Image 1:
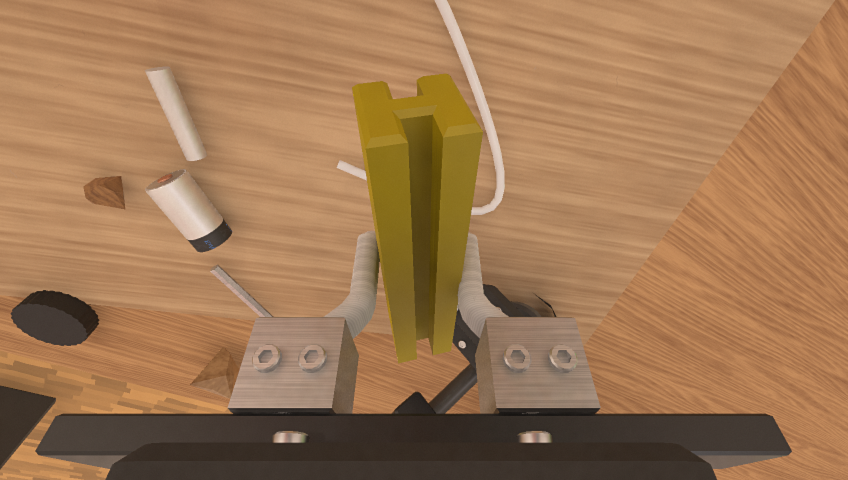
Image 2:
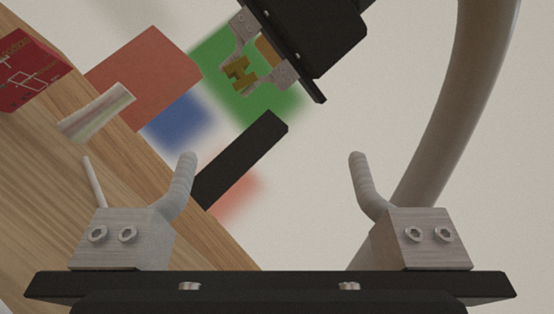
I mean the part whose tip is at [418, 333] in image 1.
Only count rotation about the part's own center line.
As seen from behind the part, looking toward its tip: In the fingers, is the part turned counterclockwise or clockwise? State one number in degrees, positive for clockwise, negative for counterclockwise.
-14

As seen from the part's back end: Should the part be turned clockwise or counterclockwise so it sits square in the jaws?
Clockwise

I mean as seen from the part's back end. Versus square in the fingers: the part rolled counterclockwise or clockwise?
Counterclockwise

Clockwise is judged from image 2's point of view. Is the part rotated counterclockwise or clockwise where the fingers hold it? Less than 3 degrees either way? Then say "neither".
Clockwise
